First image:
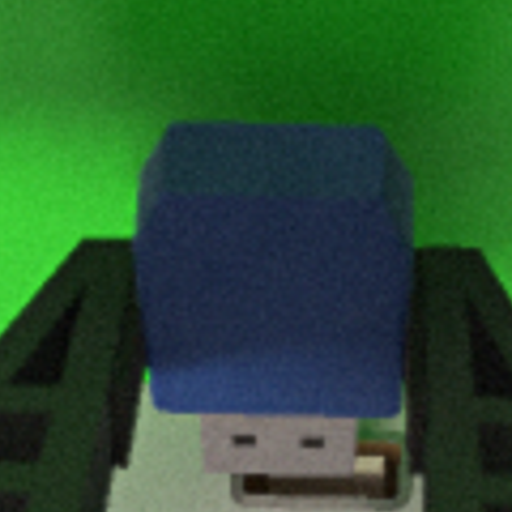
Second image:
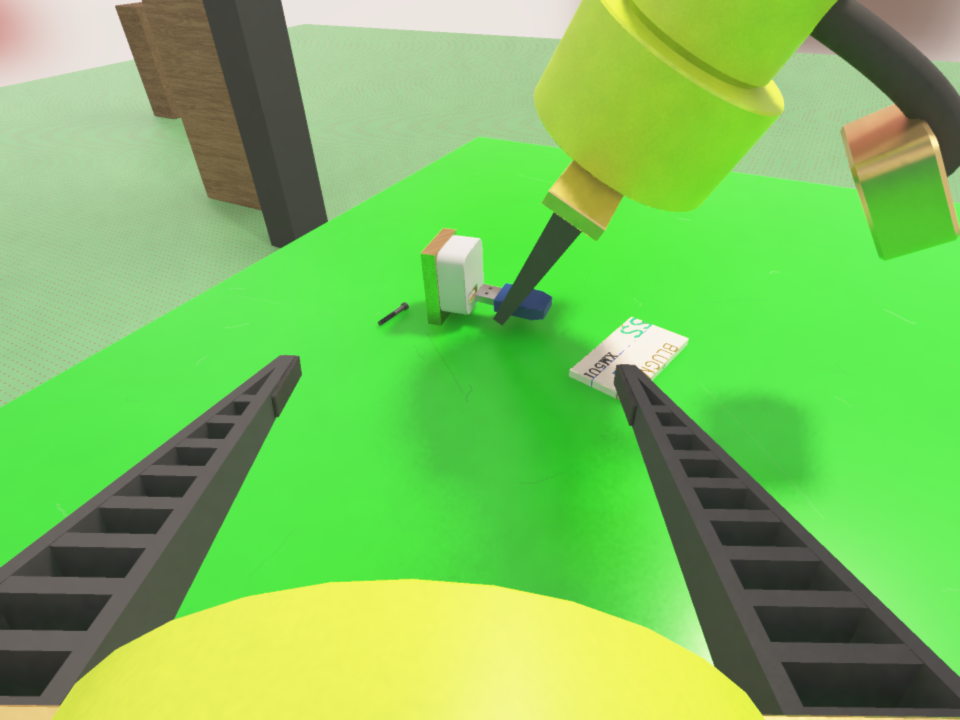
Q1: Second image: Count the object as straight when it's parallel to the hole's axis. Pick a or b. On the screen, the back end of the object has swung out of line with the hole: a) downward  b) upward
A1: a
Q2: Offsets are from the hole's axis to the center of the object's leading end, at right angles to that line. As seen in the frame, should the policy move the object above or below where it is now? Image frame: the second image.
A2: Below
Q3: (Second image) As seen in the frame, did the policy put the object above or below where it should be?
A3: Above
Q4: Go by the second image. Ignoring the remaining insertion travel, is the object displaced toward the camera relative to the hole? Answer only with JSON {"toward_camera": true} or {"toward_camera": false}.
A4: {"toward_camera": false}
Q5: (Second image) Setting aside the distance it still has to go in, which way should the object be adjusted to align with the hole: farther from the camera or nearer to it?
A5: Nearer
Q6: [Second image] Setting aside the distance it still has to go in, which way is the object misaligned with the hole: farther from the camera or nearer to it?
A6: Farther
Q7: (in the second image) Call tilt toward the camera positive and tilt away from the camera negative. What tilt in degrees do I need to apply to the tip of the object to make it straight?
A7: +2°
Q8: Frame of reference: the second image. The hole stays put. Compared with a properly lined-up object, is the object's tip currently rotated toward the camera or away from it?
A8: The tip is rotated 2° away from the camera.
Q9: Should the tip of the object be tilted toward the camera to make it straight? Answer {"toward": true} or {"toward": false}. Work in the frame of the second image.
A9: {"toward": true}
